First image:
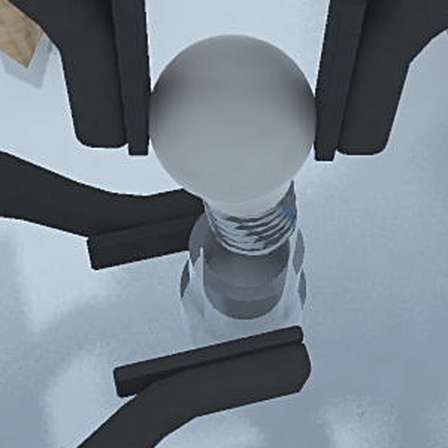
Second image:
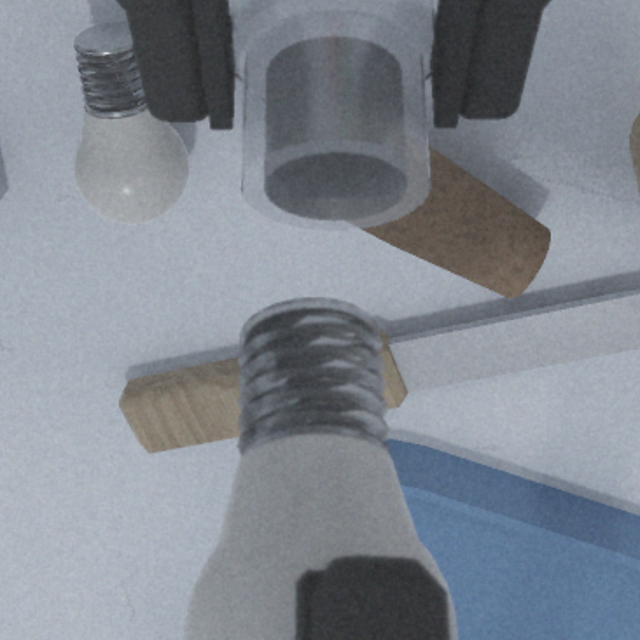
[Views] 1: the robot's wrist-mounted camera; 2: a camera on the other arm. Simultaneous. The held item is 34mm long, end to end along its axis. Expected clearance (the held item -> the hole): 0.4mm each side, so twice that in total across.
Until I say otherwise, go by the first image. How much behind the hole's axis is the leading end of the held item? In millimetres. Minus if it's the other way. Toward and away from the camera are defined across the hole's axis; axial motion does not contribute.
-2.3
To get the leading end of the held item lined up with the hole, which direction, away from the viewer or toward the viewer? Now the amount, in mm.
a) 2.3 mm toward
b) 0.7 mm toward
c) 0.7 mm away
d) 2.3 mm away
d
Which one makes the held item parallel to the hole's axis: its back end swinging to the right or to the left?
right
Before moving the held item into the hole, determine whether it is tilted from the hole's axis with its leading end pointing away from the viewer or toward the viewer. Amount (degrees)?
away, 1 degree
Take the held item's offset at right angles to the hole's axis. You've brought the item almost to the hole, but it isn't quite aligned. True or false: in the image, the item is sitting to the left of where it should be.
False
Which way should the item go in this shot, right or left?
It should go left.
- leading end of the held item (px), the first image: [254, 217]
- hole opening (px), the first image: [246, 247]
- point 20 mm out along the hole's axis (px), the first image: [252, 178]
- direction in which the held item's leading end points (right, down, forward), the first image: [0.10, 0.51, 0.85]
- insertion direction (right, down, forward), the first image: [-0.04, 0.52, 0.85]
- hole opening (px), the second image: [335, 188]
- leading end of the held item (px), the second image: [309, 331]
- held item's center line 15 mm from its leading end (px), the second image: [315, 506]
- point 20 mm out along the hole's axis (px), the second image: [339, 407]
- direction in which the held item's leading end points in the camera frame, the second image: [-0.04, -0.77, 0.64]
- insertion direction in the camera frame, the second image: [-0.02, -0.85, 0.53]
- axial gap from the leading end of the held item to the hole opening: 13.6 mm
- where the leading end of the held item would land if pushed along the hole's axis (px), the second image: [309, 187]
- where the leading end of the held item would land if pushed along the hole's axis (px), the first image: [249, 261]
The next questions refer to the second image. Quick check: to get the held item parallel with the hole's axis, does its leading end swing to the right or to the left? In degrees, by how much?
right, 2 degrees
